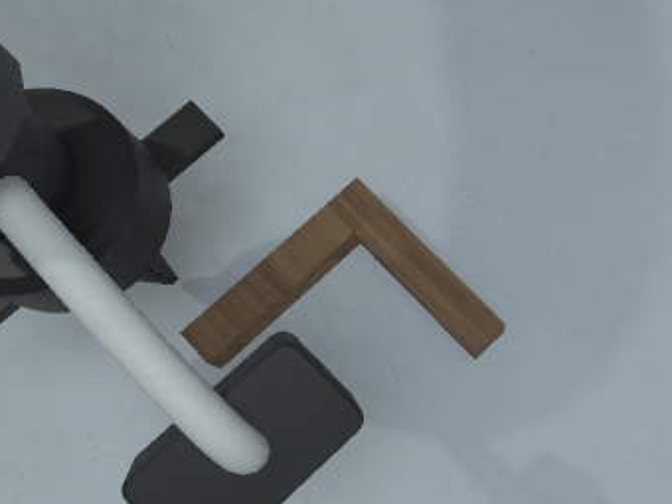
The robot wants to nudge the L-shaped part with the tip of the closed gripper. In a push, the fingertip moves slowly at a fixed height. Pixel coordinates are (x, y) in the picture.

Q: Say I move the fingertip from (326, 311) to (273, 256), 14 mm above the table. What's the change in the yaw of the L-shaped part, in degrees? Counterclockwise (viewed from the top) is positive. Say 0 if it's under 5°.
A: -13
